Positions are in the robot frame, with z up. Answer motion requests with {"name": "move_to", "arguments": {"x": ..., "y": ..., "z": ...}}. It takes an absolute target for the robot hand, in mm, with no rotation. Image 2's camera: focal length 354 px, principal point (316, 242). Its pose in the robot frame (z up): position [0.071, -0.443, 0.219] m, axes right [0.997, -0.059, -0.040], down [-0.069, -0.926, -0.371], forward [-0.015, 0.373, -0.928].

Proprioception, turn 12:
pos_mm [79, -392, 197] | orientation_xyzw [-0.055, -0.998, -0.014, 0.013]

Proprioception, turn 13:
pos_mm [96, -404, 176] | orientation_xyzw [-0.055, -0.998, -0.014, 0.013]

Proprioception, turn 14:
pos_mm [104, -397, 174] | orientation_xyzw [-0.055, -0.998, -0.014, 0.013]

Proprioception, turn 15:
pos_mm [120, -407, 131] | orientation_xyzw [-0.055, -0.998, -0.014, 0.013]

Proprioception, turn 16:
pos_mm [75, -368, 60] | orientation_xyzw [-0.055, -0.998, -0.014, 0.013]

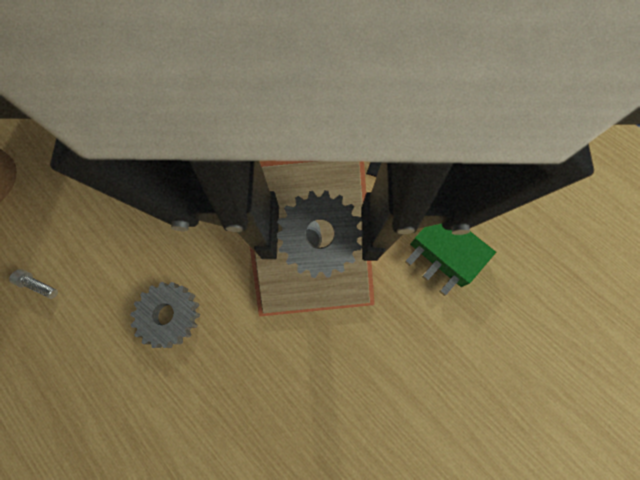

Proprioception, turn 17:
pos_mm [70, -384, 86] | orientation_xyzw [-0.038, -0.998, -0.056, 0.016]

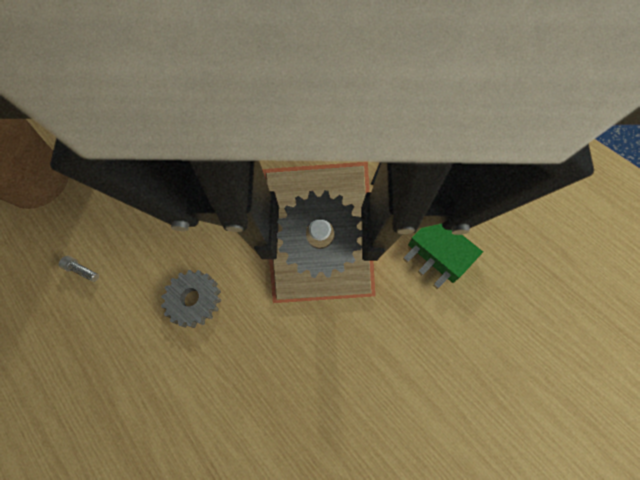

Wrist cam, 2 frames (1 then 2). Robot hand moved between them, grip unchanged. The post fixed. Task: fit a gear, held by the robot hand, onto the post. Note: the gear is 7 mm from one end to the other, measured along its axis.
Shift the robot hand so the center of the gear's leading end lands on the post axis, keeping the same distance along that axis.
{"name": "move_to", "arguments": {"x": 70, "y": -384, "z": 86}}

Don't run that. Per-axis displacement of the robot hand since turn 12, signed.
[-9, 8, -111]

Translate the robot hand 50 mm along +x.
{"name": "move_to", "arguments": {"x": 120, "y": -384, "z": 86}}
